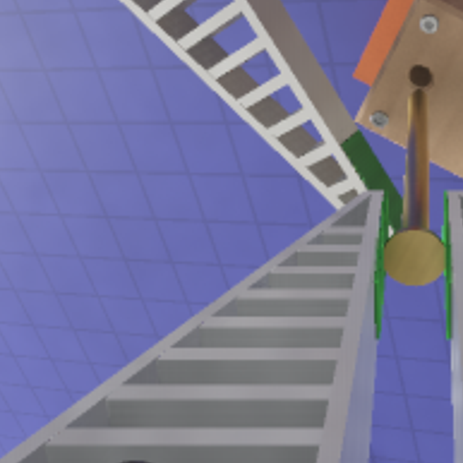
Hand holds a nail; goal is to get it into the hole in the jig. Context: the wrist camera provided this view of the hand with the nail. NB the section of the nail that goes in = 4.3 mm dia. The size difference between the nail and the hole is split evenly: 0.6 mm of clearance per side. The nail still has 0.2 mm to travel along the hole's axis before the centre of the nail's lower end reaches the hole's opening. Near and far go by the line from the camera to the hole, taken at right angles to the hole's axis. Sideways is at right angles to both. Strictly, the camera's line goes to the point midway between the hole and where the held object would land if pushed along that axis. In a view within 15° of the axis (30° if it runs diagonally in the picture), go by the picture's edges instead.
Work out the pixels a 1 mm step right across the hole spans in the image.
4.3
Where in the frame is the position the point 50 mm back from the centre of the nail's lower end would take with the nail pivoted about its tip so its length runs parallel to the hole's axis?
[353, 224]
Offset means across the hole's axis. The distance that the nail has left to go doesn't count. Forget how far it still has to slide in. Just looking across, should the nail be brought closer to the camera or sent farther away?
closer
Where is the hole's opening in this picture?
[419, 78]
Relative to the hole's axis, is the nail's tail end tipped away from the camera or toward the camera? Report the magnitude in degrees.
toward, 14°
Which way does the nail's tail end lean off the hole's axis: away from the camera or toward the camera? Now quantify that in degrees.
toward, 14°
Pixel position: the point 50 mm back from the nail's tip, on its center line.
[416, 188]
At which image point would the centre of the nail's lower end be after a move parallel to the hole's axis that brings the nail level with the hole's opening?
[419, 88]
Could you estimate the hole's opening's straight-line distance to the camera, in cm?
17.9 cm
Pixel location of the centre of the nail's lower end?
[419, 89]
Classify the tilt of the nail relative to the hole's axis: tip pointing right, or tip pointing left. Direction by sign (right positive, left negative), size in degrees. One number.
-8
